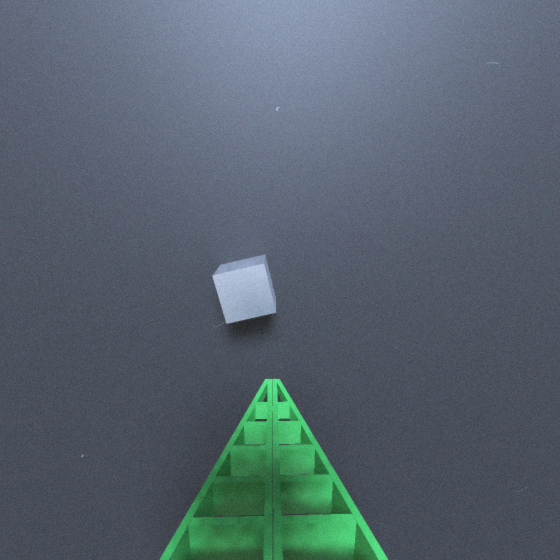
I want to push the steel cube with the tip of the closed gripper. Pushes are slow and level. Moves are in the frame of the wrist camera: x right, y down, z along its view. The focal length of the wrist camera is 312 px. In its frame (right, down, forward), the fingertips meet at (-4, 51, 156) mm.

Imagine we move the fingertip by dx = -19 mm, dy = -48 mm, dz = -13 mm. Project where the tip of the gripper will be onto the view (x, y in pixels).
(230, 288)

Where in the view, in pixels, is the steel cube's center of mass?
(246, 287)

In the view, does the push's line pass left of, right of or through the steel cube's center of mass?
Left of it

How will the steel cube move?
It slides, and turns clockwise by about 25° (seen from above).
